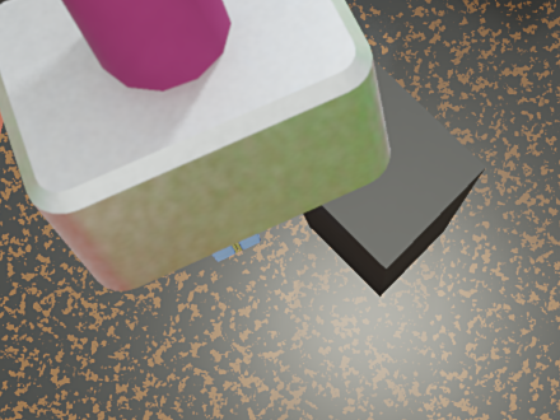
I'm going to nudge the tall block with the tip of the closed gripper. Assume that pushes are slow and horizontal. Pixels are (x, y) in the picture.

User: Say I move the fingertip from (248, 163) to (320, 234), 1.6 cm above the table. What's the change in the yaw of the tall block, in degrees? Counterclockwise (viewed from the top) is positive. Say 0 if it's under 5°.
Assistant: 27
